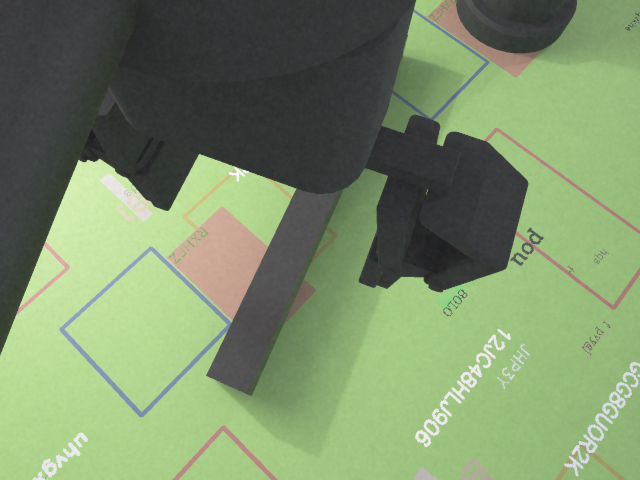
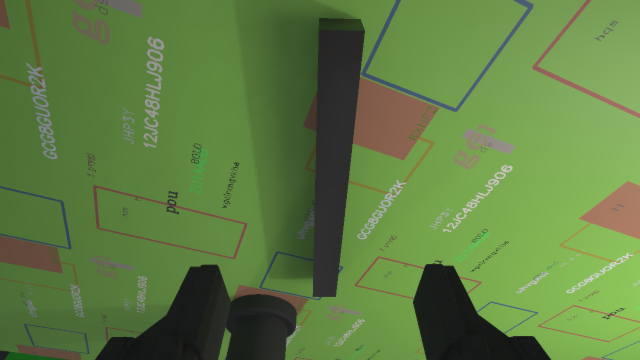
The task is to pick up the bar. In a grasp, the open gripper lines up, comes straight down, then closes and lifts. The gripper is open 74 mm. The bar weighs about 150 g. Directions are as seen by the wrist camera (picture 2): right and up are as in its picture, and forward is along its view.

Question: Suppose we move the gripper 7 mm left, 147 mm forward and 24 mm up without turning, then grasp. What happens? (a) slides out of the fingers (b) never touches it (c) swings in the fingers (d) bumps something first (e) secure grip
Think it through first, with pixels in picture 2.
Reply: Open fingertips: (268, 199) and (355, 199)
Their height above the table: 14 mm
Way in: clear.
The fingers overlap it by 11 mm from their tips.
Width at the pads: 24 mm
Once gripped, the pads press on it head-on.
Weight: about 150 g
Center of mass: (329, 197), 1 mm horizontally from the middle of where it's gripped
The pads can hold that.
Answer: e

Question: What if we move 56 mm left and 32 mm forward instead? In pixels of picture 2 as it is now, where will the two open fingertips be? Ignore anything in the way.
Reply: (129, 263) and (282, 262)

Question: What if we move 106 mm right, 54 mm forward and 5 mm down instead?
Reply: (445, 261) and (579, 261)

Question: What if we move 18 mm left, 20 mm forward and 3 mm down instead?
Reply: (199, 275) and (364, 275)

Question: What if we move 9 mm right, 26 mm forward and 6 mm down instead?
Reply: (261, 279) and (420, 279)
